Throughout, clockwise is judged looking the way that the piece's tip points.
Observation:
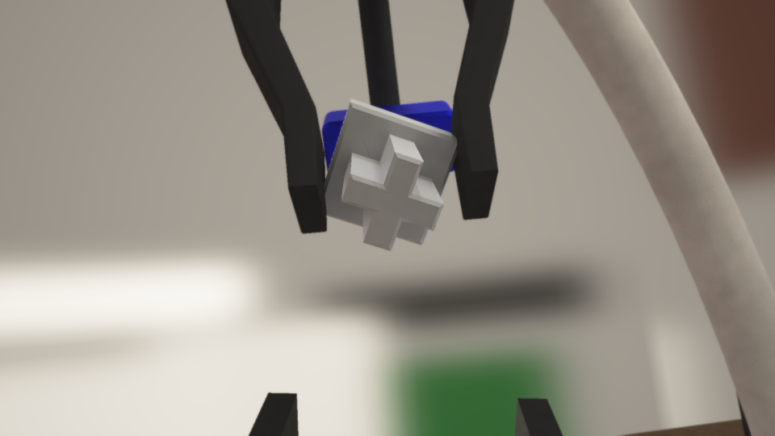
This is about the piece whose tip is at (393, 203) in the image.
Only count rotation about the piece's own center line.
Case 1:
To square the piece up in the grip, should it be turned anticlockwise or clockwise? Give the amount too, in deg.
clockwise, 23.3 degrees
